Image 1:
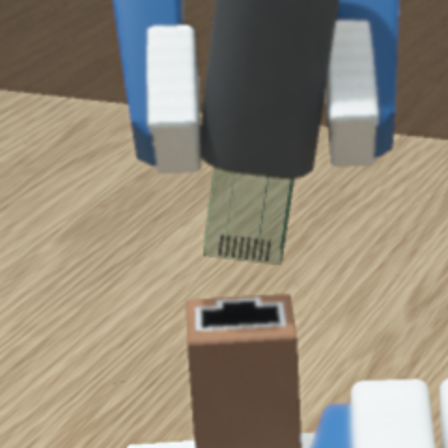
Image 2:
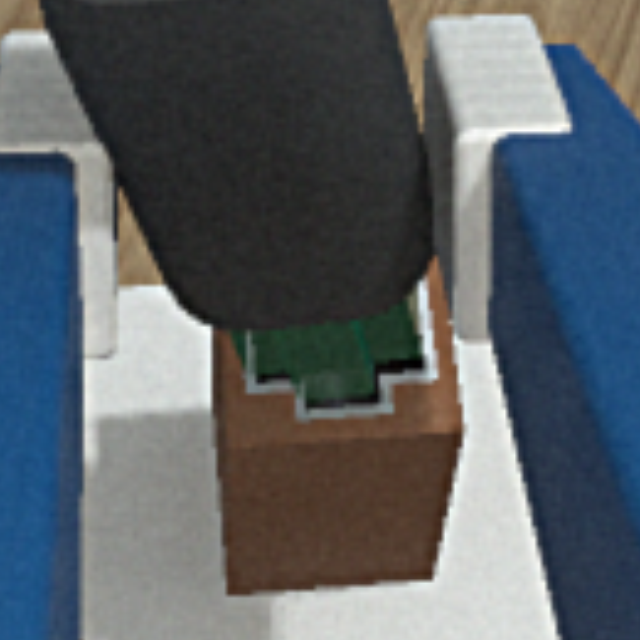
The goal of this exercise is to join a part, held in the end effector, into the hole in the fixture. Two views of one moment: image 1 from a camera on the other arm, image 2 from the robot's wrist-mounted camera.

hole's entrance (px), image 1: x=240, y=316
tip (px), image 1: x=242, y=253
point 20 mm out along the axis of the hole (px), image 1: x=233, y=192
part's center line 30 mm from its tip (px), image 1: x=269, y=62
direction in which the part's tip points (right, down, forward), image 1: [-0.18, 0.89, 0.42]
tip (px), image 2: x=332, y=321
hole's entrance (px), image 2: x=336, y=332
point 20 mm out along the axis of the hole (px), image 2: x=349, y=202
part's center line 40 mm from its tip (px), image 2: x=227, y=22
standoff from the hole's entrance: 9.0 mm
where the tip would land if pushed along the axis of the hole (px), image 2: x=327, y=375
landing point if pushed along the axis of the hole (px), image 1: x=245, y=307

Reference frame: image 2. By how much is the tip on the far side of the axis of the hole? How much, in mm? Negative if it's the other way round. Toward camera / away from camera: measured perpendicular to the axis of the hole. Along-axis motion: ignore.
-3.3

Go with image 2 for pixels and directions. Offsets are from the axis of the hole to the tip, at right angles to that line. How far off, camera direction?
3.3 mm too close to the camera.

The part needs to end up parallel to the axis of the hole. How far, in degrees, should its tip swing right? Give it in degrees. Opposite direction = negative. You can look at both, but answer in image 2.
-10

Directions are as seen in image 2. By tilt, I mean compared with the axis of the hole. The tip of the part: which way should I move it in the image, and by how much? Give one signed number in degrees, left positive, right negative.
10°

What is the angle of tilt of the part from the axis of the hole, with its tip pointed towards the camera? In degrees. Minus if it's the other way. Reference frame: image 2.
-1

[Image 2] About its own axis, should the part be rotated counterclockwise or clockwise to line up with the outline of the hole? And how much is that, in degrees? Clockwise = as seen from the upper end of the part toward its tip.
counterclockwise, 2 deg
